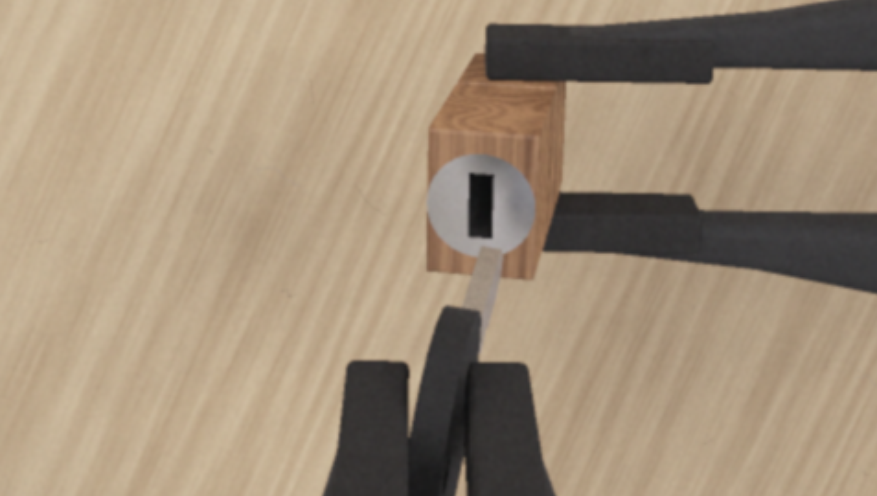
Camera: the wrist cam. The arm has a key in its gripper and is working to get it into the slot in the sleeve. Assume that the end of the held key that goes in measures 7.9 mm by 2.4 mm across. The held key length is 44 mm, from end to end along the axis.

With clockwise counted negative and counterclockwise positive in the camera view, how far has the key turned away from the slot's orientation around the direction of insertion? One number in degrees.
-5°

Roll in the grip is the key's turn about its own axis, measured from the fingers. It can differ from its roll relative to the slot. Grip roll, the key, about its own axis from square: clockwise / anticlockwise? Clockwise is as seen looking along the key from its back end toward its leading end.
Clockwise

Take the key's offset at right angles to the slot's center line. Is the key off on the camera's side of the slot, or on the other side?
the other side

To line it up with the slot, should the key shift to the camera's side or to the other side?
the camera's side

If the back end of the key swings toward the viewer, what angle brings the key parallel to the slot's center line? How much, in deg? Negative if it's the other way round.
7

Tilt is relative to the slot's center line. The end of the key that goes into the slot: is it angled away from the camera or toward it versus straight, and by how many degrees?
Toward the camera, 7°

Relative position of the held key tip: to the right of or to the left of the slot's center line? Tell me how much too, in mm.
Right, 3.9 mm

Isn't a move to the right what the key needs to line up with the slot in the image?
No

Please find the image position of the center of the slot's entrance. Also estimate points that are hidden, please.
[480, 206]

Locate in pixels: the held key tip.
[492, 264]

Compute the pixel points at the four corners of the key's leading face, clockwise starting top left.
[483, 253], [502, 257], [500, 274], [481, 270]

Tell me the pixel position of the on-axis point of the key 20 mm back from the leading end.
[463, 356]

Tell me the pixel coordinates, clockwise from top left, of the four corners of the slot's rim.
[469, 172], [494, 174], [492, 239], [467, 237]

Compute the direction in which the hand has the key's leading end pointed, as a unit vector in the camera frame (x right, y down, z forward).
[0.19, -0.39, 0.90]

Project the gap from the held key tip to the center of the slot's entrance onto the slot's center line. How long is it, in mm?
11.5 mm

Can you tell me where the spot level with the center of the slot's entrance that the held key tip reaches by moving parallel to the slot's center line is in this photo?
[504, 229]
